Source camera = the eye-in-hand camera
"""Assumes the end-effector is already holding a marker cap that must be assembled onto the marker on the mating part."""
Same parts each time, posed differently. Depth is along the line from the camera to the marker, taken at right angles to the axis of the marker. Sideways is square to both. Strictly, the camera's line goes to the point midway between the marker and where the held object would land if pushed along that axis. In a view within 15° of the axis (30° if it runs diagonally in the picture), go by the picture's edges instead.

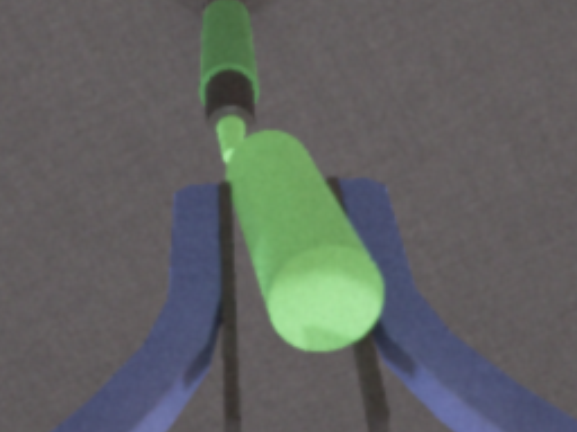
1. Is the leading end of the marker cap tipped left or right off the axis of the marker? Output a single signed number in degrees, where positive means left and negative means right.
7

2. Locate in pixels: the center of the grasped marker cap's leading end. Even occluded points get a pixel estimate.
(267, 169)

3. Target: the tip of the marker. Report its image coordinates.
(232, 156)

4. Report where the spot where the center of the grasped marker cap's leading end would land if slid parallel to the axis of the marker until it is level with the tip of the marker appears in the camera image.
(261, 124)

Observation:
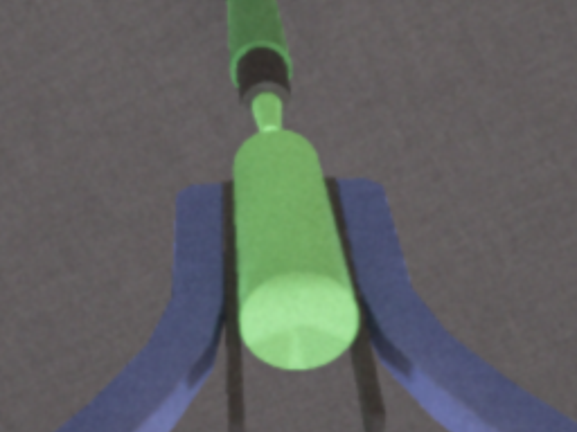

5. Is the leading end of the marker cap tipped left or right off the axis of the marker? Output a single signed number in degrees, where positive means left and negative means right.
0

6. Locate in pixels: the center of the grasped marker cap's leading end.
(275, 166)

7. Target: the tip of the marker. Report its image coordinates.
(271, 134)

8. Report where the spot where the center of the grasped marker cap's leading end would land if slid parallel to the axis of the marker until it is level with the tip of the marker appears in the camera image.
(271, 134)

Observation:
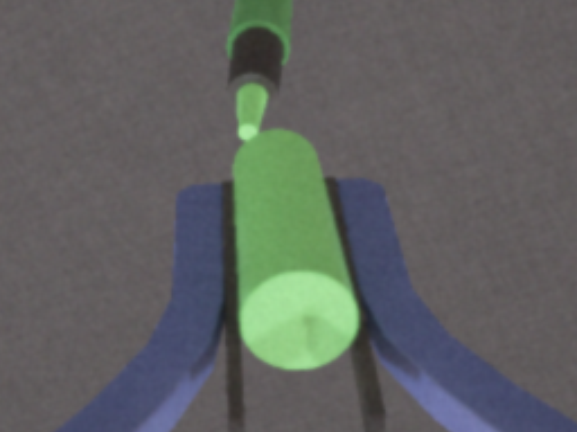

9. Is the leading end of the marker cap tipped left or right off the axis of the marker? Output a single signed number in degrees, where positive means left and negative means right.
6

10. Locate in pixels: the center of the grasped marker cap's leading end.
(275, 166)

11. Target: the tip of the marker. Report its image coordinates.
(247, 132)

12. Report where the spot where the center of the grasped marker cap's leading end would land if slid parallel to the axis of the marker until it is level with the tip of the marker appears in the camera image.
(278, 129)

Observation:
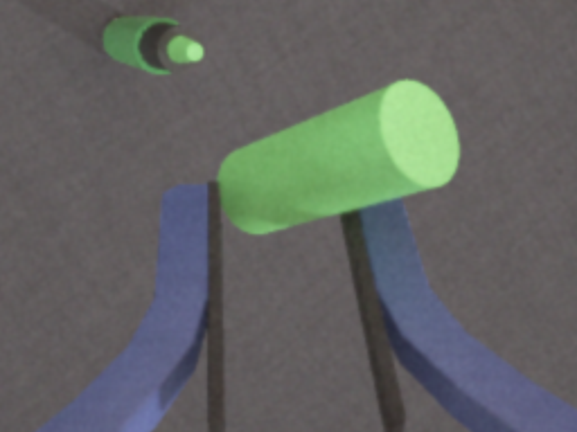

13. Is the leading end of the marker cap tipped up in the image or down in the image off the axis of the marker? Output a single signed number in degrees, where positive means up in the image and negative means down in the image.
-28

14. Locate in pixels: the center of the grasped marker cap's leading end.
(252, 190)

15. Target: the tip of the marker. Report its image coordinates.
(194, 52)

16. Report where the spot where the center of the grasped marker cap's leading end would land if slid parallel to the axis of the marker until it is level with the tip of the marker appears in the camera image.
(205, 160)

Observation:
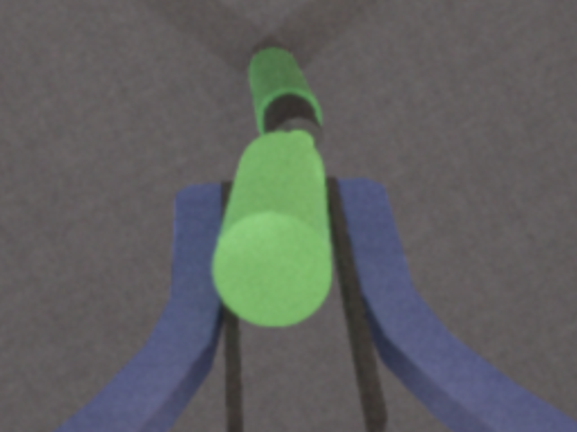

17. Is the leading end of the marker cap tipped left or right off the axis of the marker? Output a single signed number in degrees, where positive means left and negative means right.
-6

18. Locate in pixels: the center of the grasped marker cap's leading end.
(281, 172)

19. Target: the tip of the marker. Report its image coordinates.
(305, 165)

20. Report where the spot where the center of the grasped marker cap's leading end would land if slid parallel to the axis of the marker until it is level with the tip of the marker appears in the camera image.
(280, 168)

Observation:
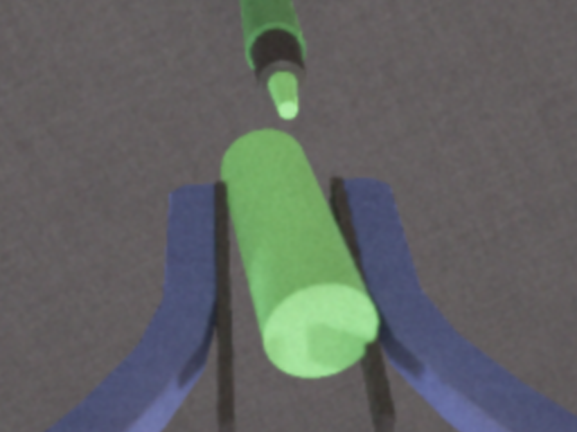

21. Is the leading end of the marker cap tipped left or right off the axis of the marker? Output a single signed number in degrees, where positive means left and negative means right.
7

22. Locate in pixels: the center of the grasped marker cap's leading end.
(263, 166)

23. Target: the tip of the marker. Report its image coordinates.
(288, 110)

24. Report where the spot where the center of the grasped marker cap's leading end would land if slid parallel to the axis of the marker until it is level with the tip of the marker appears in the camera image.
(257, 121)

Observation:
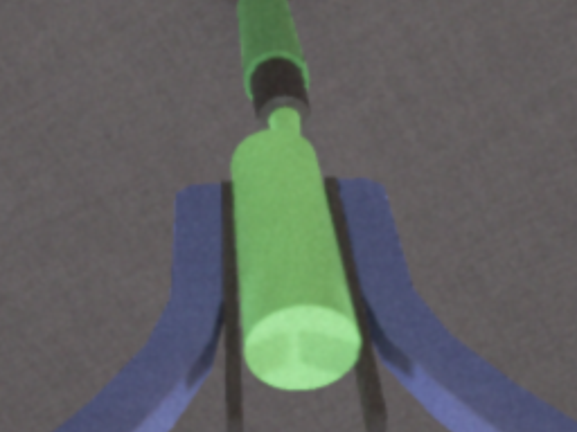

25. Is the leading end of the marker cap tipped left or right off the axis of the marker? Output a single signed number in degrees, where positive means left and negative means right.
0

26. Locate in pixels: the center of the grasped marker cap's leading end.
(273, 163)

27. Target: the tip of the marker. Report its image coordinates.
(290, 152)

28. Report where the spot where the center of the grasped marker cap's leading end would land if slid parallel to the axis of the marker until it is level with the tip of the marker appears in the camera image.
(272, 154)

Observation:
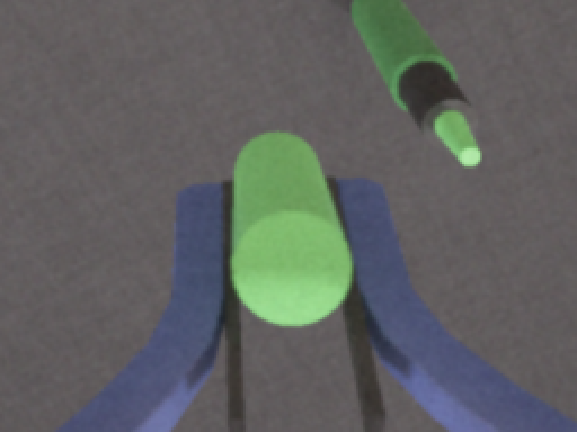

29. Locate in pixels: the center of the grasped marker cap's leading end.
(277, 173)

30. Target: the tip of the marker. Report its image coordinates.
(470, 156)

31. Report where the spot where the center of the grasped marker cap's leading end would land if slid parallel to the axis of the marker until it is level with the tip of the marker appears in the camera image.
(276, 168)
